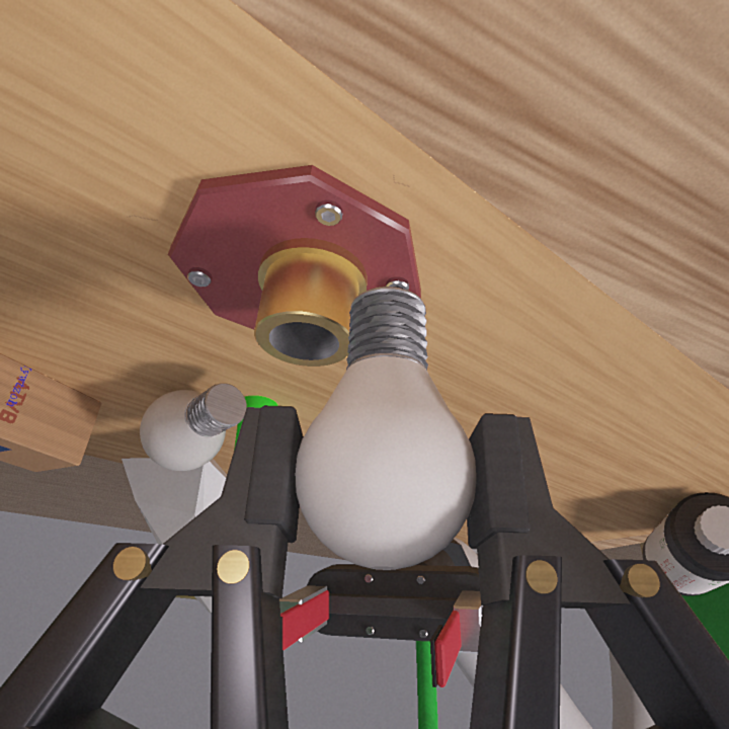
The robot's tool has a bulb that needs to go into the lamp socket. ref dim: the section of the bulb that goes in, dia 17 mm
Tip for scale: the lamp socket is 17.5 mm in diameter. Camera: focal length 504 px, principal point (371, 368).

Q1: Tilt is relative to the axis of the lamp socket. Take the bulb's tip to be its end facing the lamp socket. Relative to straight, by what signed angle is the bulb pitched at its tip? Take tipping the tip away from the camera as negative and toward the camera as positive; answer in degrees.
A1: +2°
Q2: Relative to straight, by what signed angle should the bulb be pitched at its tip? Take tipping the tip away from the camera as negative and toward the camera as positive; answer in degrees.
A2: -2°
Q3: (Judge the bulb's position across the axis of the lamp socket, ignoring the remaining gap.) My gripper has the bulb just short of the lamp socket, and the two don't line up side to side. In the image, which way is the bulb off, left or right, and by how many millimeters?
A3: Right, 18.6 mm
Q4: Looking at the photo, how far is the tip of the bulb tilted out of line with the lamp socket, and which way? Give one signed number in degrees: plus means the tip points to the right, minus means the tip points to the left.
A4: -2°
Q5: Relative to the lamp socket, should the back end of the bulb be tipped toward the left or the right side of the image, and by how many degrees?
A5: Toward the left side, 2 degrees
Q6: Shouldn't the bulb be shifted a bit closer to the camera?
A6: No
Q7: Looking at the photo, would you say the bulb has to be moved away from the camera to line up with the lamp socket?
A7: Yes
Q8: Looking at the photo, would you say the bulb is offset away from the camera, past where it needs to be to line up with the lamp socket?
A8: No
